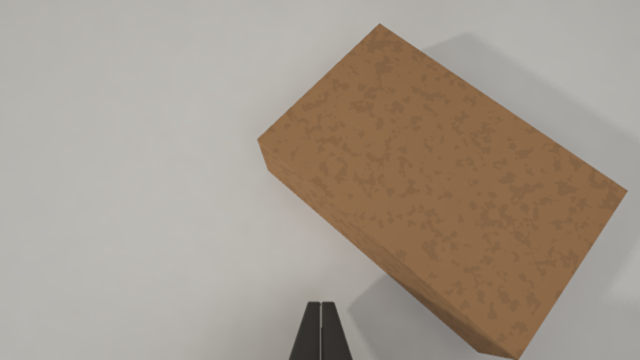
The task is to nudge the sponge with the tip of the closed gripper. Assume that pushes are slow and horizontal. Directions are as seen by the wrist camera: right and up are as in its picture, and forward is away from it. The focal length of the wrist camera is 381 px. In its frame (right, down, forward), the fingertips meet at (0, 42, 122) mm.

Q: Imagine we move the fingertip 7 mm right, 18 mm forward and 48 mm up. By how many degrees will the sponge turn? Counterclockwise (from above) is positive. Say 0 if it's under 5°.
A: -20

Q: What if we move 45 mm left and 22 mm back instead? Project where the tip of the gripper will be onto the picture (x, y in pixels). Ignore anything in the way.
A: (150, 339)

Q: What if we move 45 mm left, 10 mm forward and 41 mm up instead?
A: (192, 184)

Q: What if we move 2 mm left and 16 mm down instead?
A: (315, 359)
